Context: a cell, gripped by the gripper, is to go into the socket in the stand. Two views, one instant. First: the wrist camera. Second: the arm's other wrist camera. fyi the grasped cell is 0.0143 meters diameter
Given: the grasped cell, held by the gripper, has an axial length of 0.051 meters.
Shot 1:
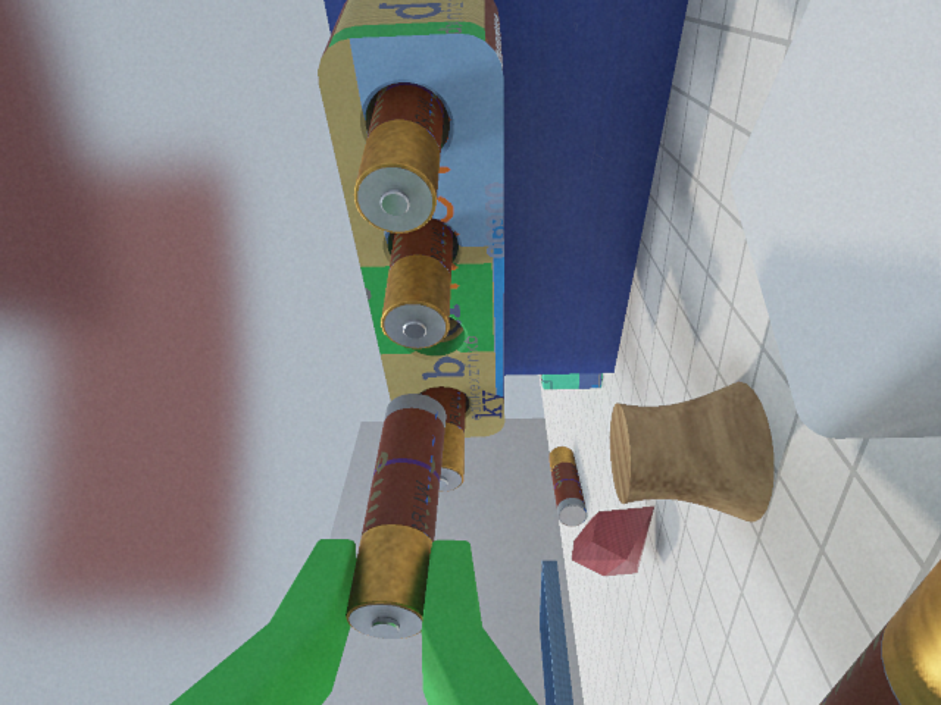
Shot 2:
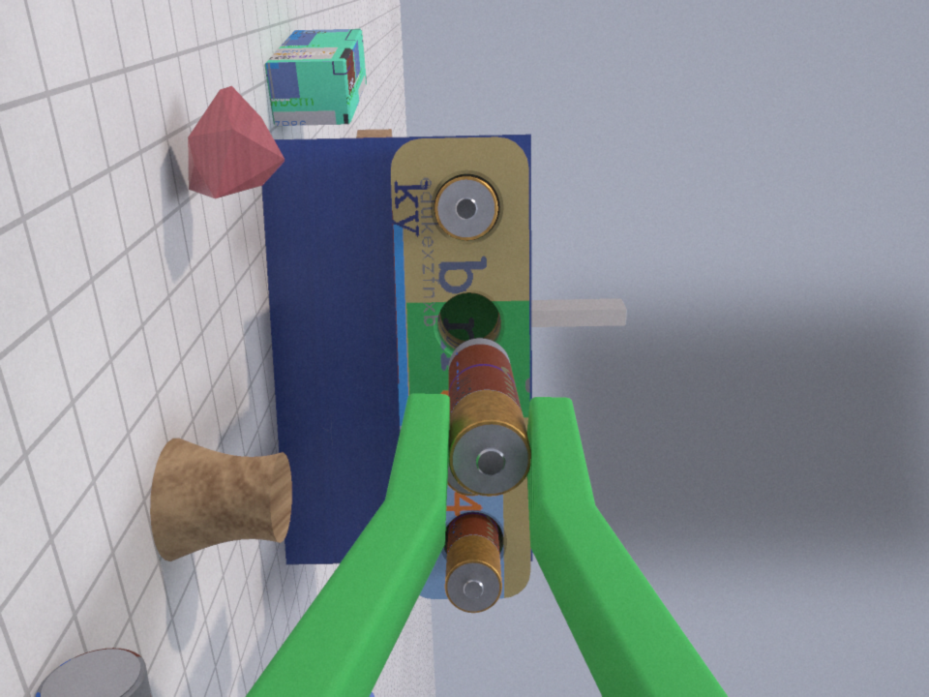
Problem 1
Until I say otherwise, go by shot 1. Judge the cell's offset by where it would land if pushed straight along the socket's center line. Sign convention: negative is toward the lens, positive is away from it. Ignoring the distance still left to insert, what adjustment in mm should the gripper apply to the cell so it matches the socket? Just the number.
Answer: 5
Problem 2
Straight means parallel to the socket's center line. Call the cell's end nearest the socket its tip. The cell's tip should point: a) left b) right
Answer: a
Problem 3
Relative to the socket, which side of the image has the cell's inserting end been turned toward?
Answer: Right
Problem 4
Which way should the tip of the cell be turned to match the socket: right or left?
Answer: Left
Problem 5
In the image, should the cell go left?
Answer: No
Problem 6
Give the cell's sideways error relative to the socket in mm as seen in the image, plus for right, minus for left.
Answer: -3 mm
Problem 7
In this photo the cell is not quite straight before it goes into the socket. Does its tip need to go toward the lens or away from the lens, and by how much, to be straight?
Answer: Toward the lens, 6°
